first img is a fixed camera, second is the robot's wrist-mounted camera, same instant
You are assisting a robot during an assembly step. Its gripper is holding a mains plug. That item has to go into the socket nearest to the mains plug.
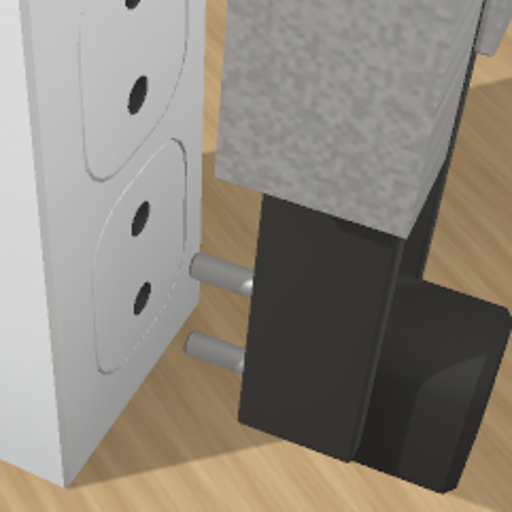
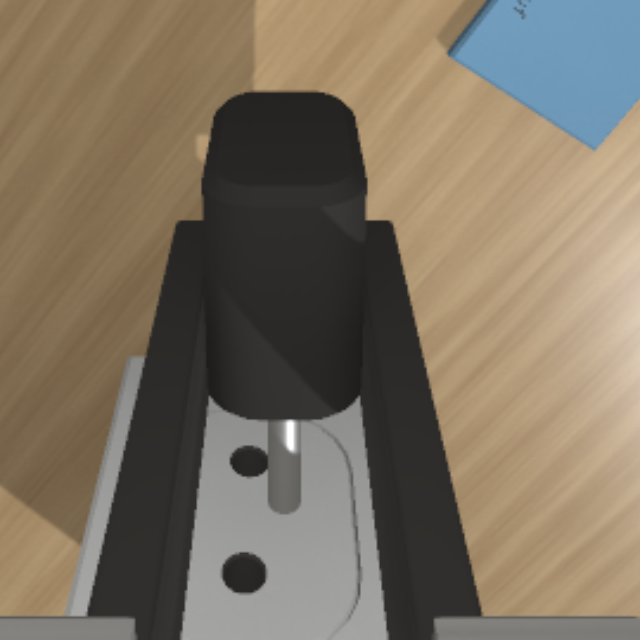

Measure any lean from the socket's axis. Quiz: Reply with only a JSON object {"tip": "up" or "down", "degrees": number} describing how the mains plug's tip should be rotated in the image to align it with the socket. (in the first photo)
{"tip": "up", "degrees": 2}
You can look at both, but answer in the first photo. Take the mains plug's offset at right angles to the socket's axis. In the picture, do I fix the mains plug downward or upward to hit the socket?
Fix it upward in the picture.
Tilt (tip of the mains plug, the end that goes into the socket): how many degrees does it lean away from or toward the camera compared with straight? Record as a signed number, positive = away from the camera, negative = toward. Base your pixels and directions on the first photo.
-4°
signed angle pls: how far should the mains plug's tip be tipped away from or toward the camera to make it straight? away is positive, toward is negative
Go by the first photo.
+4°
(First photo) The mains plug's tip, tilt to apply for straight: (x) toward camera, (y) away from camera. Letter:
y
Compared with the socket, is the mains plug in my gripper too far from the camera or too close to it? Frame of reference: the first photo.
It's too close to the camera.
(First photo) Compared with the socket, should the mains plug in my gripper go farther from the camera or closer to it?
It should go farther from the camera.
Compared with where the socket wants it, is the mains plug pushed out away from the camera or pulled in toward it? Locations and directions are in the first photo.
Pulled in
